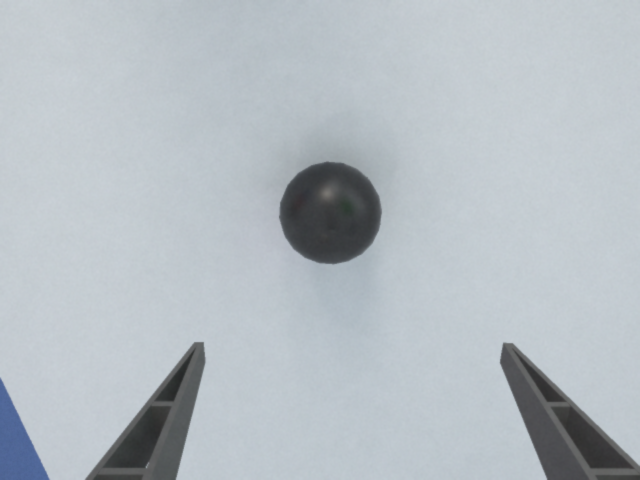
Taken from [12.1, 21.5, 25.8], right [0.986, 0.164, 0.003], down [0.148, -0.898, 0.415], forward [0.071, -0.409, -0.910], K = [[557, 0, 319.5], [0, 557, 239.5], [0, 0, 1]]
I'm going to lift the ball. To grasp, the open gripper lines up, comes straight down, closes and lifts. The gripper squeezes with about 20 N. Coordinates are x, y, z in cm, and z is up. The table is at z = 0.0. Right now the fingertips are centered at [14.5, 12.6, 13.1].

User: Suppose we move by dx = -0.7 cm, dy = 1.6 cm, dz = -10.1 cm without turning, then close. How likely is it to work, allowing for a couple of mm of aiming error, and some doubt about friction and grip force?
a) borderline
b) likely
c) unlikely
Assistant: a

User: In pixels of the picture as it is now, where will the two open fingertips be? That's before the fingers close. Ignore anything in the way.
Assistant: [233, 179] and [425, 180]

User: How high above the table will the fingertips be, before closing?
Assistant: 3.0 cm
